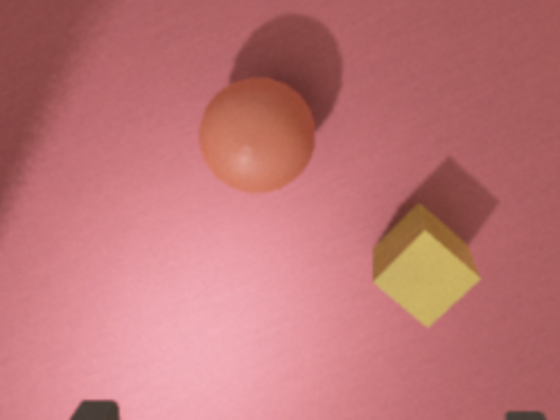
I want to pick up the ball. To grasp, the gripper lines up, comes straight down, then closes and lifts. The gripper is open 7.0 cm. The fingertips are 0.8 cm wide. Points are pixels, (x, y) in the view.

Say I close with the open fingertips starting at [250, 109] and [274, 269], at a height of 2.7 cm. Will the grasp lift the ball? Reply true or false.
false
